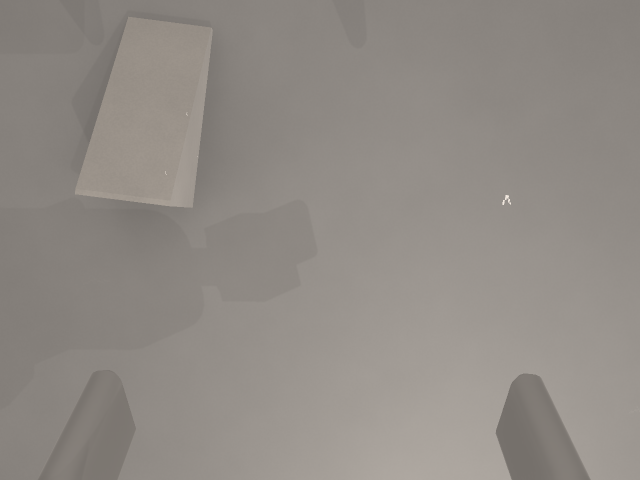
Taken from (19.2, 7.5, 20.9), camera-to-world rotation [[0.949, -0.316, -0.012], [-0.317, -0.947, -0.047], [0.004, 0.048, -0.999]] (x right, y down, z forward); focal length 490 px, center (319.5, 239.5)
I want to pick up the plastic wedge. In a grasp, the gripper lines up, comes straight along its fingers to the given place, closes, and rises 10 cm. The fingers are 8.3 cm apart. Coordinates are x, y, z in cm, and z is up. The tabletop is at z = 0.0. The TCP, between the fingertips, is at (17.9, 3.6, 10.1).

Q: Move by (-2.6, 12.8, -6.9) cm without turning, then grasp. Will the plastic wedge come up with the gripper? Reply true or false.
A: false

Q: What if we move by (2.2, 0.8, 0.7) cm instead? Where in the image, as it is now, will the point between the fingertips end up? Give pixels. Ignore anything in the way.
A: (405, 342)

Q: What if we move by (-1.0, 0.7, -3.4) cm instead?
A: (276, 346)
